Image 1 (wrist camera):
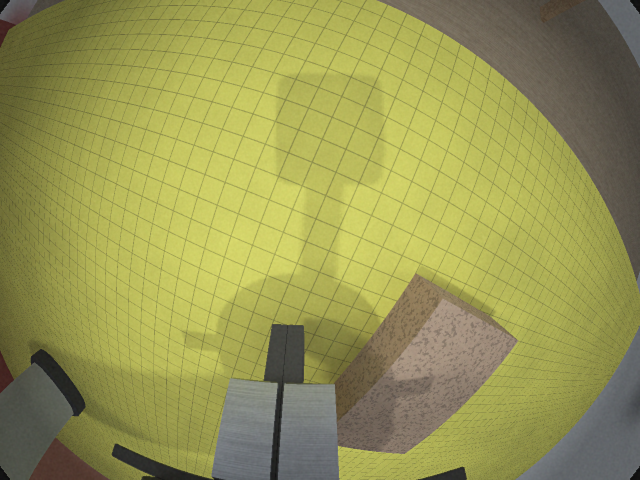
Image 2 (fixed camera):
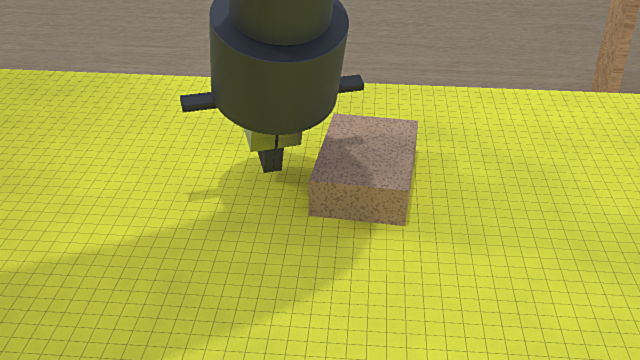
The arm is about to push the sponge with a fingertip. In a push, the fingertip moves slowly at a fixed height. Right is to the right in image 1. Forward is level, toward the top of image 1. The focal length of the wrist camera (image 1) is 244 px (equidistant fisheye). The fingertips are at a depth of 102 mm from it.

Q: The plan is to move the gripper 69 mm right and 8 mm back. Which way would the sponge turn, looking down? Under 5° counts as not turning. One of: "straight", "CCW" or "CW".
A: CW
